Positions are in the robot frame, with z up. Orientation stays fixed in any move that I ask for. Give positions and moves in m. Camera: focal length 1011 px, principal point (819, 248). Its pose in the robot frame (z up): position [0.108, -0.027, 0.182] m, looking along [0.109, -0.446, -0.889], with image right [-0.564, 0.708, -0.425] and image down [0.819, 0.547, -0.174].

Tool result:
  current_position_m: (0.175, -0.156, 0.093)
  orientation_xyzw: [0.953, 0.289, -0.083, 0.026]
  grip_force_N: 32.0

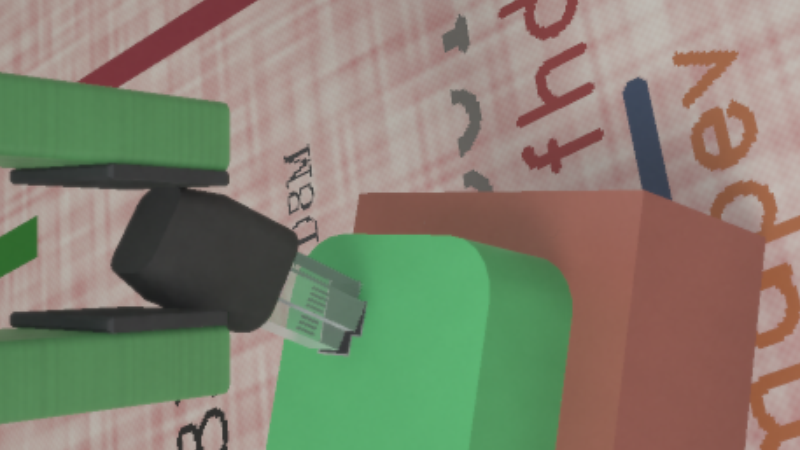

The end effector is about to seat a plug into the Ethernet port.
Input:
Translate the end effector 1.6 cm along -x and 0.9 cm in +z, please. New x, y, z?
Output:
(0.159, -0.156, 0.102)
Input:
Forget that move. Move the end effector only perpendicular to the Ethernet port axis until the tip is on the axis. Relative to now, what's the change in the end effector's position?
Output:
(0.001, -0.001, 0.000)
